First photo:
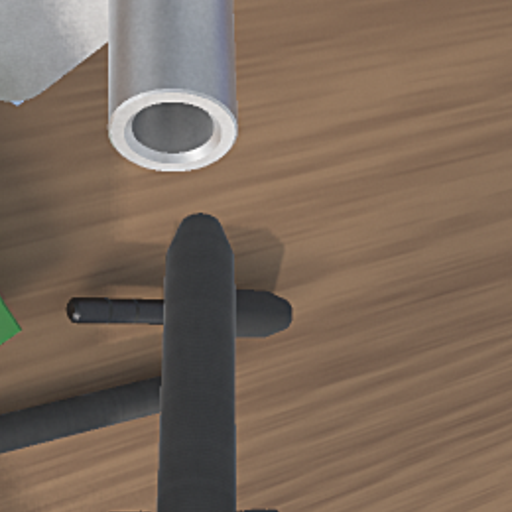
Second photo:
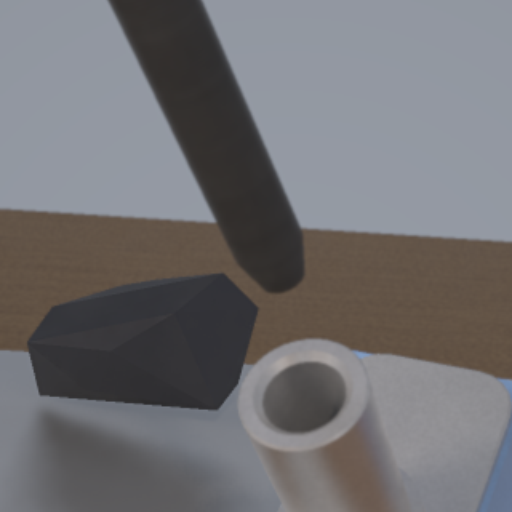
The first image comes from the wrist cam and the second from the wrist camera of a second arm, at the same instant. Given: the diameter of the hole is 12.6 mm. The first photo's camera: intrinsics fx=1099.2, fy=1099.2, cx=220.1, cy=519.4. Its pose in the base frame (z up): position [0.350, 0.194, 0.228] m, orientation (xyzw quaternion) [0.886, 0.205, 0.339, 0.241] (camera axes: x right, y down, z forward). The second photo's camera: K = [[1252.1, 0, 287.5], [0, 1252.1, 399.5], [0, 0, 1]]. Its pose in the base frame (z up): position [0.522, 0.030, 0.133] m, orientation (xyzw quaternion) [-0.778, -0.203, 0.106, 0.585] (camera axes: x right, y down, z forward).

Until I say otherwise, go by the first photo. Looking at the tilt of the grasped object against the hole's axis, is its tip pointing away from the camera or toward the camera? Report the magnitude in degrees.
13 deg away

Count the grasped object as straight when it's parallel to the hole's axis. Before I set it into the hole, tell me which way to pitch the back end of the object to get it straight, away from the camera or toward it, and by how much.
Away from the camera by 13°

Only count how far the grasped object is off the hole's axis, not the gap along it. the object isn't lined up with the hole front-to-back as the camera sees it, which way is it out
forward, toward the camera

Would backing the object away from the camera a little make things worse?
No

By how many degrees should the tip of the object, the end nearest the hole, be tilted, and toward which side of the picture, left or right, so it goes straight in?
2° to the left

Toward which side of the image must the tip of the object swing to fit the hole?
Left
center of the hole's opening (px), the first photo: (173, 134)
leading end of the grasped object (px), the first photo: (200, 229)
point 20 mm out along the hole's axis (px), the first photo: (174, 250)
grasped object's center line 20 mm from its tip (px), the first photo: (199, 337)
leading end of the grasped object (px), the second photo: (283, 278)
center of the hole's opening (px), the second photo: (302, 392)
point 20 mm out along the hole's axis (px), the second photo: (267, 307)
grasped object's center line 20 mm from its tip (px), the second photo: (228, 158)
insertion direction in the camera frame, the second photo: [0.24, 0.56, 0.80]
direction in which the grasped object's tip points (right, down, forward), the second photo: [0.34, 0.69, 0.64]
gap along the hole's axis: 19.1 mm
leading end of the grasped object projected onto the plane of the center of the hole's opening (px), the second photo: (314, 360)
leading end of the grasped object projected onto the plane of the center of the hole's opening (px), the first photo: (198, 116)
